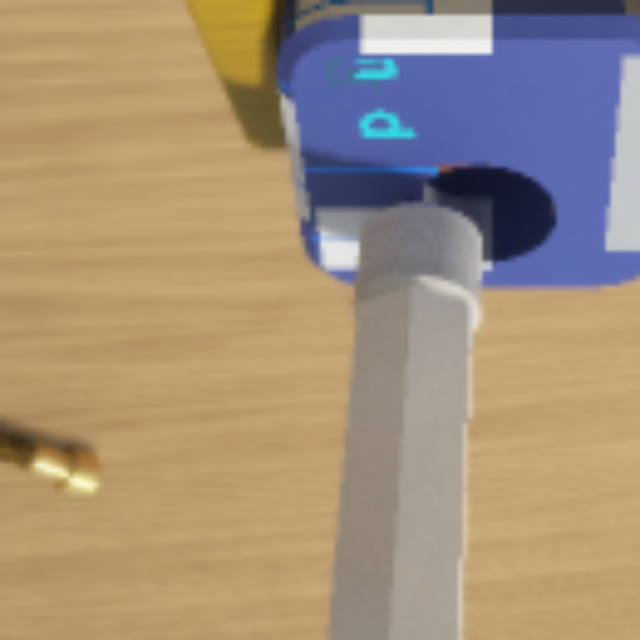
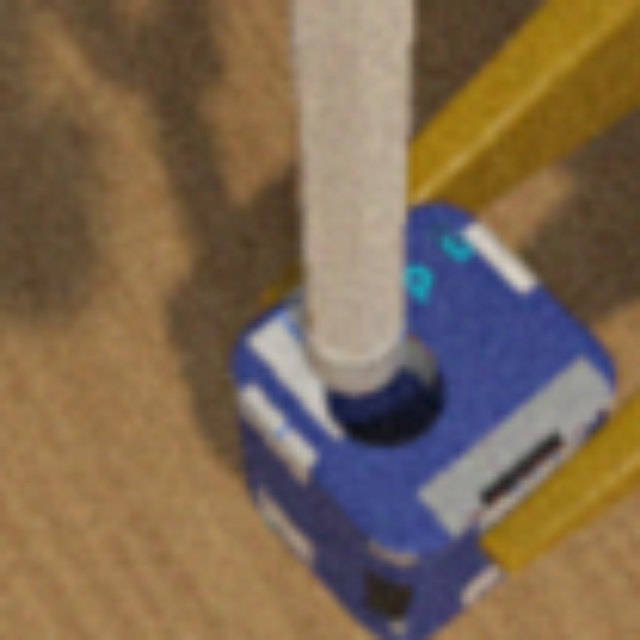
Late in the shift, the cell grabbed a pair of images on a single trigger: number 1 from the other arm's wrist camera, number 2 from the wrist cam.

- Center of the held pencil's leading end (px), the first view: (421, 233)
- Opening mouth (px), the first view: (479, 216)
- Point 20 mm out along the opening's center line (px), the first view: (479, 408)
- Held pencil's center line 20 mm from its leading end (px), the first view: (408, 428)
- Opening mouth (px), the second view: (383, 391)
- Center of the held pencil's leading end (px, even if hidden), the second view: (353, 352)
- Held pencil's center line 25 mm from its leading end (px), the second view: (351, 244)
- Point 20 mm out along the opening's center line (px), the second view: (388, 313)
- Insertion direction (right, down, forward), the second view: [0.00, 0.62, 0.78]
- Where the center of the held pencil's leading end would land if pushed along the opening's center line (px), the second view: (353, 359)
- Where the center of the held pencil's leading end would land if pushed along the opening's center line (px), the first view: (422, 217)

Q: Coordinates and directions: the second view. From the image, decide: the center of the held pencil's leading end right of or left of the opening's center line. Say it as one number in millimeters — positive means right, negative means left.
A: -4
